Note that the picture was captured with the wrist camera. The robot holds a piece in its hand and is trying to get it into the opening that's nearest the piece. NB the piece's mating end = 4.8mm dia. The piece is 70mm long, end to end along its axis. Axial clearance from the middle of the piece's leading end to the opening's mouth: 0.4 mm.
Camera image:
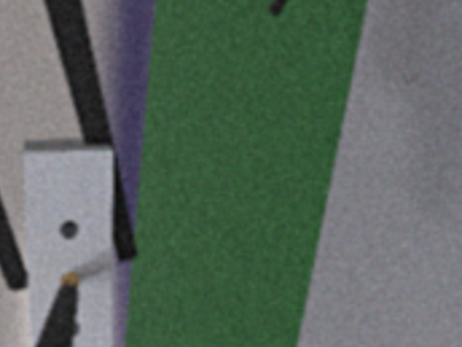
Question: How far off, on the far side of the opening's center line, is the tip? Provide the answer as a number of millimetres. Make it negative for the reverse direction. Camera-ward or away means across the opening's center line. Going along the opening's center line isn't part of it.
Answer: -1

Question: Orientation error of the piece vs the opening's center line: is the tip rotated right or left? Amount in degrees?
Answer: right, 9 degrees

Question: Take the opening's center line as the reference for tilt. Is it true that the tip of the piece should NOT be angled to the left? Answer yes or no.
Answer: no

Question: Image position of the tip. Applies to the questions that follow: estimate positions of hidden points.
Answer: (72, 277)

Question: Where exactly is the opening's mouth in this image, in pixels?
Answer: (70, 281)

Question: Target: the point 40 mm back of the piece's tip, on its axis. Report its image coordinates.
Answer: (55, 345)

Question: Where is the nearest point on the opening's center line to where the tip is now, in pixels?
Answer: (70, 282)
